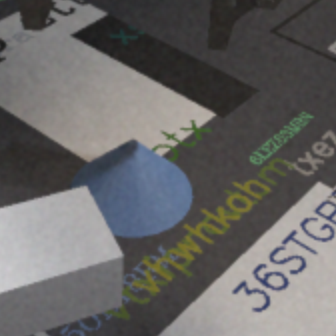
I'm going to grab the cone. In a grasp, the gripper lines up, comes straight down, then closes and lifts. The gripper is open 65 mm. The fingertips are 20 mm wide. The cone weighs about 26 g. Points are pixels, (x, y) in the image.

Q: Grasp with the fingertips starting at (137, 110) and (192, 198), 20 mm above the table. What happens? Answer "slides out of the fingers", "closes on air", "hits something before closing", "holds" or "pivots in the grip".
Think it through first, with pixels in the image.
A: Way in: clear.
The fingers overlap it by 7 mm from their tips.
They meet a corner or a slope.
That's too steep for friction to hold.
Answer: slides out of the fingers
